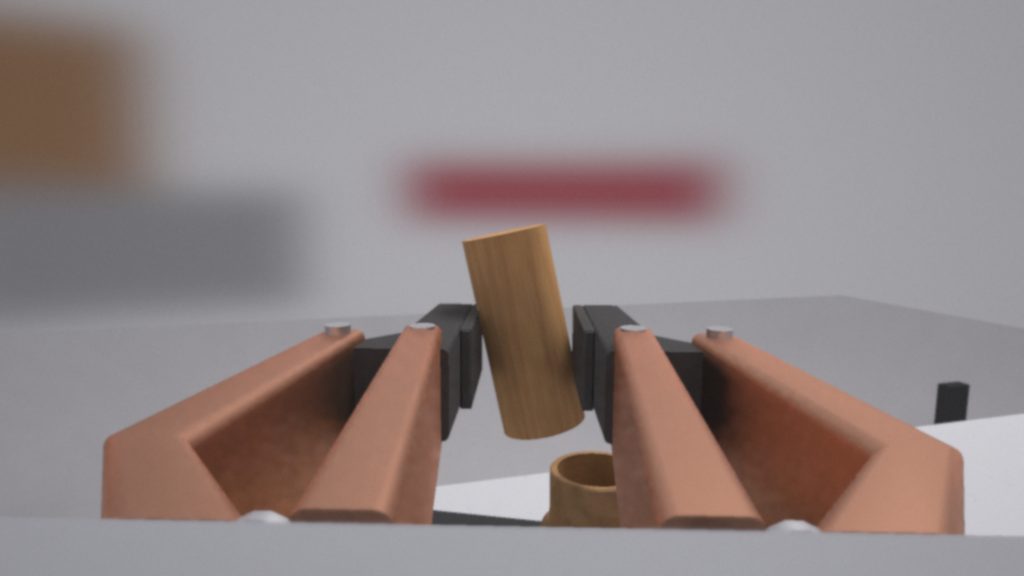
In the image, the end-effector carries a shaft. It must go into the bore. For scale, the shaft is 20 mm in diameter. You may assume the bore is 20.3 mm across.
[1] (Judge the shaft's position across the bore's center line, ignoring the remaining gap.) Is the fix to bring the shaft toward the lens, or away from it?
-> Away from the lens, 6.4 mm.
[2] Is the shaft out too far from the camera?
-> No
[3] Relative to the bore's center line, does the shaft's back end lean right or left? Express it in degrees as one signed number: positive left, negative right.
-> 12
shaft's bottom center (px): (544, 422)
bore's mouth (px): (596, 468)
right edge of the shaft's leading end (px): (584, 416)
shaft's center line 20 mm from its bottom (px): (527, 343)
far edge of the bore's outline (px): (595, 453)
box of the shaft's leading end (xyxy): [504, 407, 584, 439]
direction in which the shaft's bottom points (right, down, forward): [0.21, 0.97, 0.12]
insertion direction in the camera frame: [-0.01, 0.99, 0.13]
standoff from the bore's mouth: 13.9 mm
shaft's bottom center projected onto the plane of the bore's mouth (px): (543, 477)
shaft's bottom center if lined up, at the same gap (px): (598, 416)
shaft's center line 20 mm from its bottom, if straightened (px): (545, 342)
